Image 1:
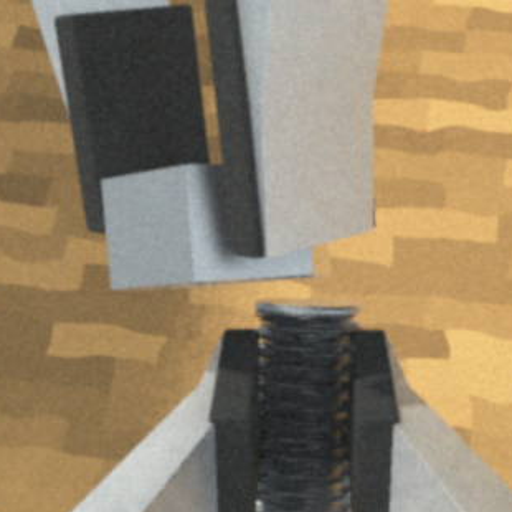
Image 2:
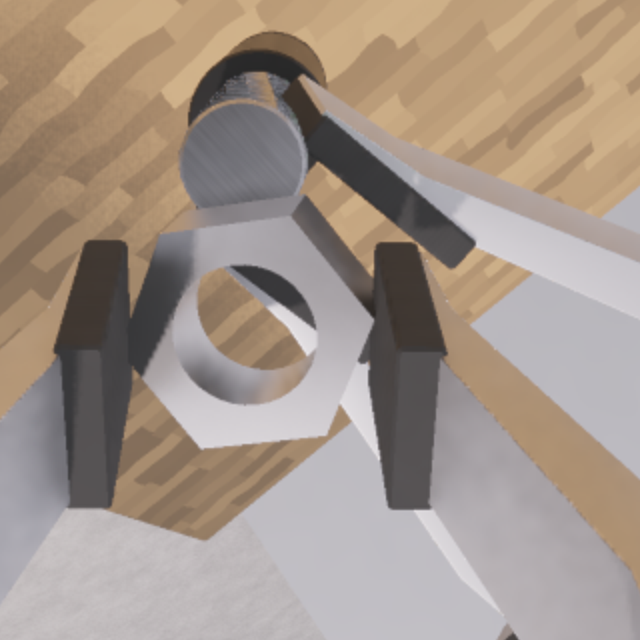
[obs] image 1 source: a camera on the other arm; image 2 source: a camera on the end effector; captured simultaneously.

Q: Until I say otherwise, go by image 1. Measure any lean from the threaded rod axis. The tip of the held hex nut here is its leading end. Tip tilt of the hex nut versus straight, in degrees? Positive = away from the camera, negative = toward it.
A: -4°
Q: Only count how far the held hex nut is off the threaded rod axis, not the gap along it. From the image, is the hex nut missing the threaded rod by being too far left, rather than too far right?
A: Yes
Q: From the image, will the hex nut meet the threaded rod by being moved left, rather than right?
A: No
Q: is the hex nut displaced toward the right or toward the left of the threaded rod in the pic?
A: toward the left
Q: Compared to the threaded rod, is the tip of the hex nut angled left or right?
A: Right.
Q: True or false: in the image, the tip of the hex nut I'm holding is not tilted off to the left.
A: True
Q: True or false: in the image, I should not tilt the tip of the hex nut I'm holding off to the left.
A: False
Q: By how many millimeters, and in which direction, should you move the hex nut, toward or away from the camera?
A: 15.8 mm away from the camera
